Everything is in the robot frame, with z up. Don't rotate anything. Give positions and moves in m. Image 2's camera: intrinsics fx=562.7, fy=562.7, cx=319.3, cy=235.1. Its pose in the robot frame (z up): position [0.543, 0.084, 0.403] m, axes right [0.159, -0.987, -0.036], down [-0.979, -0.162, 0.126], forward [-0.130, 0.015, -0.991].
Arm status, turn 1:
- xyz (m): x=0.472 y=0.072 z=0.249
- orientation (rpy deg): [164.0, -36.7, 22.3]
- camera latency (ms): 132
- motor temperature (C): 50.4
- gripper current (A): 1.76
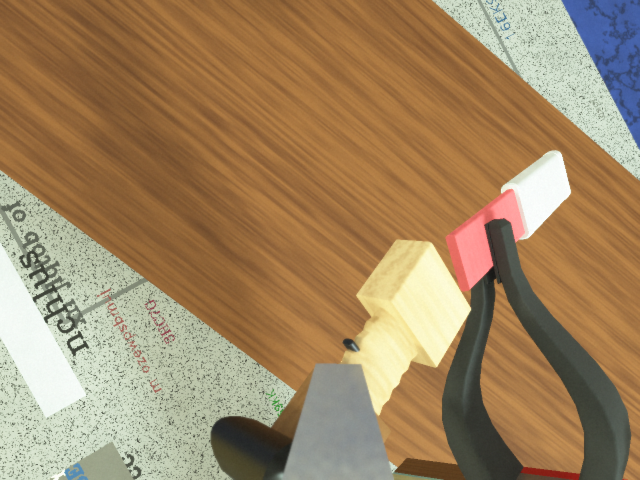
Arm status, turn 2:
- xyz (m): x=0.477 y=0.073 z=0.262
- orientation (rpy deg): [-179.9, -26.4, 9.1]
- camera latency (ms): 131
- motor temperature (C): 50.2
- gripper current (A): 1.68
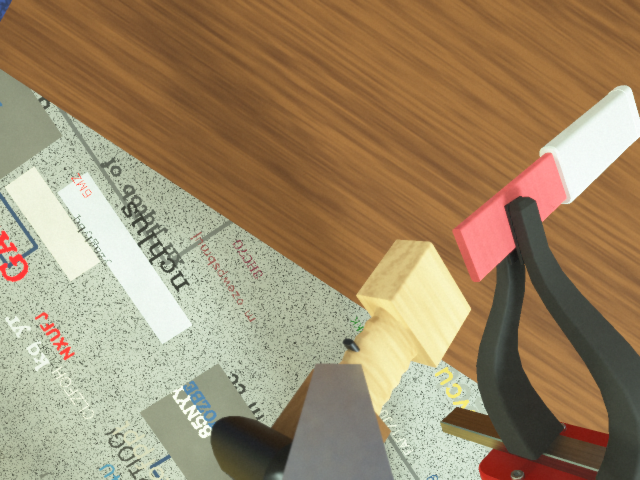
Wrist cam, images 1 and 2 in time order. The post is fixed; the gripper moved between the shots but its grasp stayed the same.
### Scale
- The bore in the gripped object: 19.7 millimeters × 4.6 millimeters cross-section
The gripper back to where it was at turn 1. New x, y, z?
x=0.472 y=0.072 z=0.249
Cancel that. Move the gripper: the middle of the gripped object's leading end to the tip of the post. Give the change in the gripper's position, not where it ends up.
x=0.006 y=-0.010 z=-0.008
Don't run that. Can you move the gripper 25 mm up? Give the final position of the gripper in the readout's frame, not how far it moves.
x=0.477 y=0.073 z=0.287
